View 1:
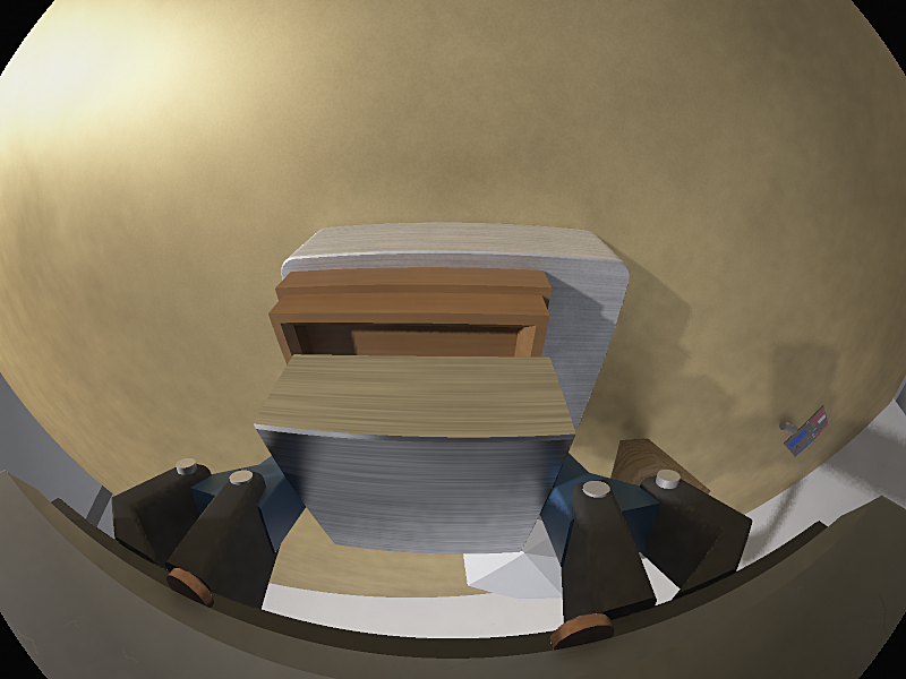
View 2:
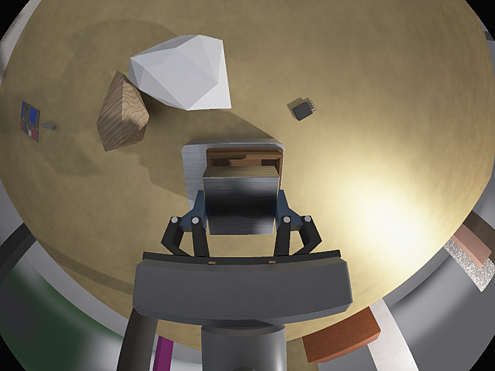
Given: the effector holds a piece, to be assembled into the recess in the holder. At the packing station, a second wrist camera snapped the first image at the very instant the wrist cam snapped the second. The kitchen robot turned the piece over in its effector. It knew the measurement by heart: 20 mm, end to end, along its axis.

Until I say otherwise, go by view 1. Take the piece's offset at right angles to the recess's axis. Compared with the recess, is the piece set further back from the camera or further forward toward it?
Further forward

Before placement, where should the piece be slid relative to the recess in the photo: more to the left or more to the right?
It should be slid more to the left.

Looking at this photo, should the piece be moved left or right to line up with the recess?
It should be moved left.

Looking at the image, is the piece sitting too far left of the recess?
No

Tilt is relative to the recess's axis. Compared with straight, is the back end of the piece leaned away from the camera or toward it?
Toward the camera

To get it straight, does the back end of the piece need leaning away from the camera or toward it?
Away from the camera

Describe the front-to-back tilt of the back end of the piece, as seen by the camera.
Leaning toward the camera
